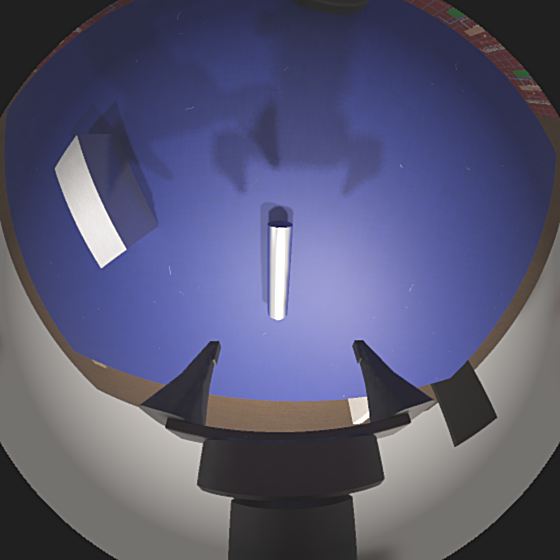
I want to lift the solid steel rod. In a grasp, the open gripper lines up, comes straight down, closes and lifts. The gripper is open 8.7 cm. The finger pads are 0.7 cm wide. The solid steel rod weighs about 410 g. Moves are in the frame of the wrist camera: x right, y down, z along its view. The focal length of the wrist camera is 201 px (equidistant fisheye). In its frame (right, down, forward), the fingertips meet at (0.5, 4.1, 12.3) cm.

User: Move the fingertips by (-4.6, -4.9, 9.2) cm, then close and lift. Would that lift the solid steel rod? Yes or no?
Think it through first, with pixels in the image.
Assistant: Open fingertips: (204, 273) and (282, 272)
Their height above the table: 1.4 cm
Way in: a finger hits the solid steel rod at (283, 274).
Answer: No

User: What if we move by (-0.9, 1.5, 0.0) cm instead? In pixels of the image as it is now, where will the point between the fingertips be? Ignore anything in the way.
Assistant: (272, 367)

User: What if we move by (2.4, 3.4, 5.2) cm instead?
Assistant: (310, 362)

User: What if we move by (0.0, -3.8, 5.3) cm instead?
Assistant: (285, 283)

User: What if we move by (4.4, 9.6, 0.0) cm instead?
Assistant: (338, 445)
